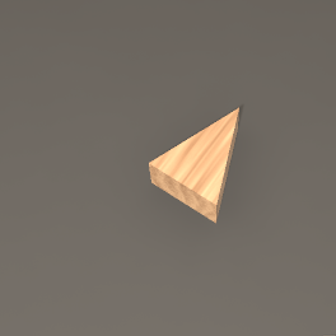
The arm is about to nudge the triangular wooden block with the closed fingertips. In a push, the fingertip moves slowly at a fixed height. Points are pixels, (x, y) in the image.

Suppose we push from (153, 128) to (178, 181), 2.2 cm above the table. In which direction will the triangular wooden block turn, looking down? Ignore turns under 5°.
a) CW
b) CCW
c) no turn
b

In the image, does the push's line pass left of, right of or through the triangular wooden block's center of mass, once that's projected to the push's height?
Left of it

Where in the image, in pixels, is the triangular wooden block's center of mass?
(202, 167)

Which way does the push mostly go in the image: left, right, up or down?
down
